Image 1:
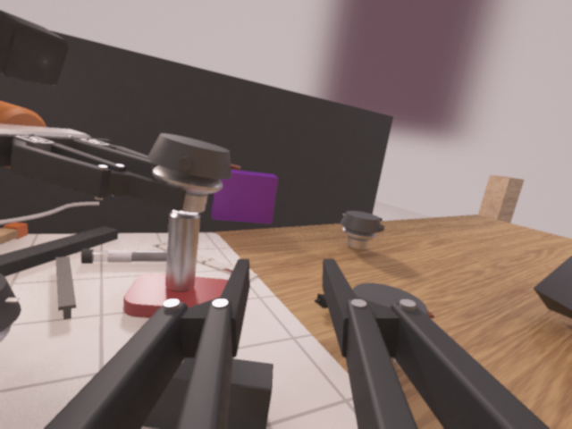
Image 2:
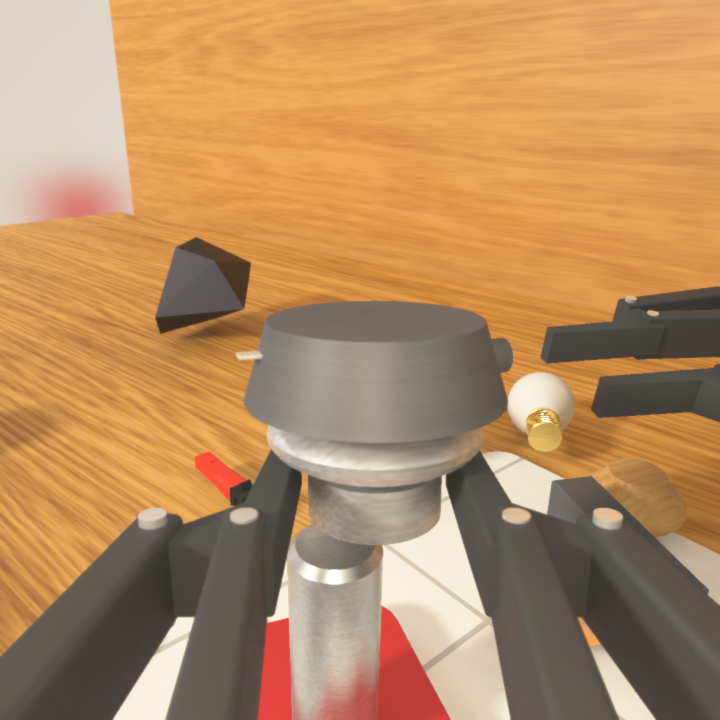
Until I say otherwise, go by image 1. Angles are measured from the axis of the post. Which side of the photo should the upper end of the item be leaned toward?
The left.
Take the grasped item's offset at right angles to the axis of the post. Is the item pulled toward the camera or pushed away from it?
pulled
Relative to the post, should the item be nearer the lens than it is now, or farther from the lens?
Farther
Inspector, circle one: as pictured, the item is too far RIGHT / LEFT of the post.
Left
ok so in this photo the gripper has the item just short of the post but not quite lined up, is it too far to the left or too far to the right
too far to the left
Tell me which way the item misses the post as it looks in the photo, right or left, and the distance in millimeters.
Left, 1.8 millimeters
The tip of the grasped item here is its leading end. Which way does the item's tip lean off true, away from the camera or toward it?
Away
